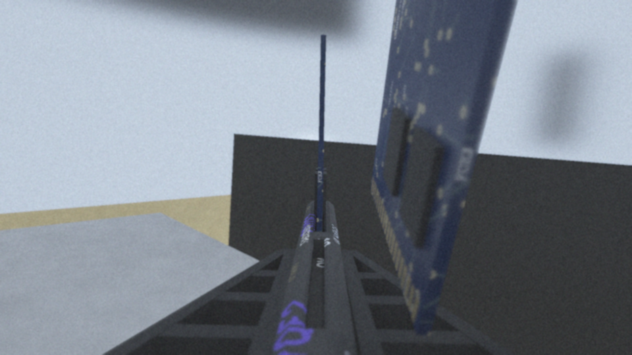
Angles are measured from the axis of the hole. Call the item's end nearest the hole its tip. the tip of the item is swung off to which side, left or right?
left
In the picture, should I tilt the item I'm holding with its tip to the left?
No
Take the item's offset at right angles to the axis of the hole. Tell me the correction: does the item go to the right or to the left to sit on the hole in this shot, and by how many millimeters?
To the left, 13.7 millimeters
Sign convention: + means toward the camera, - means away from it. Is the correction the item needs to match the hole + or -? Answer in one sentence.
The correction is -.
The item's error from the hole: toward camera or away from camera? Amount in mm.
Toward camera, 7.2 mm.
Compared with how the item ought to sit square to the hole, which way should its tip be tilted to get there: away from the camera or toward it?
Toward it
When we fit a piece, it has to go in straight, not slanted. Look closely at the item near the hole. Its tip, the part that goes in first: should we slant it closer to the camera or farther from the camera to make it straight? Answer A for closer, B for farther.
A
